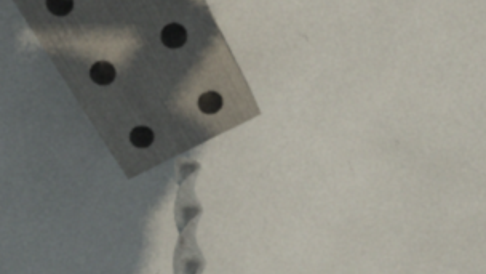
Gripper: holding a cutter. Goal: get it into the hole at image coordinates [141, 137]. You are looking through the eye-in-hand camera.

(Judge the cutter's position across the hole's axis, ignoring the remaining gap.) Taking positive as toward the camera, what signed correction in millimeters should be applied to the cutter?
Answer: -11.4 mm

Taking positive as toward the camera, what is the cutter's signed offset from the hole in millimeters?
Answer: +11.4 mm

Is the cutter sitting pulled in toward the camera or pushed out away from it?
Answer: Pulled in toward the camera, 11.4 mm.

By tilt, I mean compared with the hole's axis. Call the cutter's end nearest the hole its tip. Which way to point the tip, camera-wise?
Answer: Away from the camera.

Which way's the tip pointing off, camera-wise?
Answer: Toward the camera.

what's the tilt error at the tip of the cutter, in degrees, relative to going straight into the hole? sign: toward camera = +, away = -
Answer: +5°

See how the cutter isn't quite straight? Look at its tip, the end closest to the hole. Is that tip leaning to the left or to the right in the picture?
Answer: Right

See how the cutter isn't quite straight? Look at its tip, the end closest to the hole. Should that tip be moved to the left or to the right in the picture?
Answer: Left

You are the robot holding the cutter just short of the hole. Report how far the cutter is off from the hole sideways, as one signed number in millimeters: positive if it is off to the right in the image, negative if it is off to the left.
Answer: +8.8 mm
